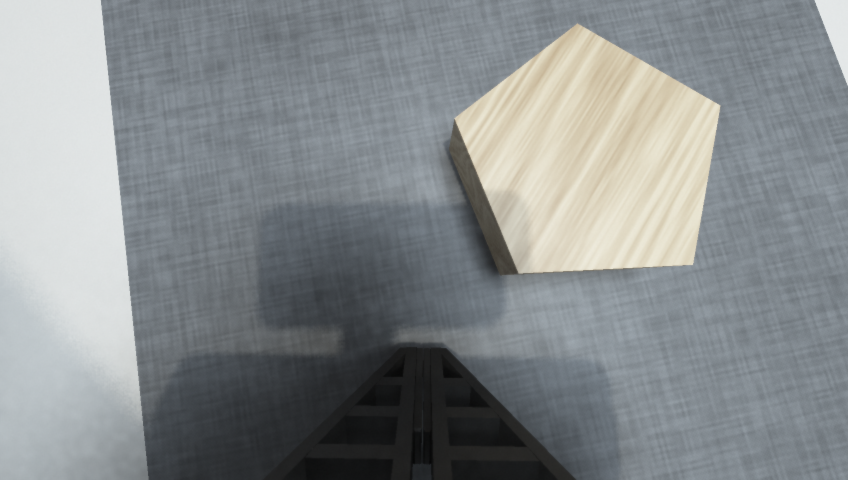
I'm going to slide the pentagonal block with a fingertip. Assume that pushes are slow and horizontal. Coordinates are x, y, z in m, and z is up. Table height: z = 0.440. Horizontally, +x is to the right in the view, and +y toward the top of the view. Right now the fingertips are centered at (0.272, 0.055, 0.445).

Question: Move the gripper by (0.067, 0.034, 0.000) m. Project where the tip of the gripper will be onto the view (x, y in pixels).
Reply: (671, 229)

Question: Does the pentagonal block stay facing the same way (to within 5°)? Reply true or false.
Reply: false
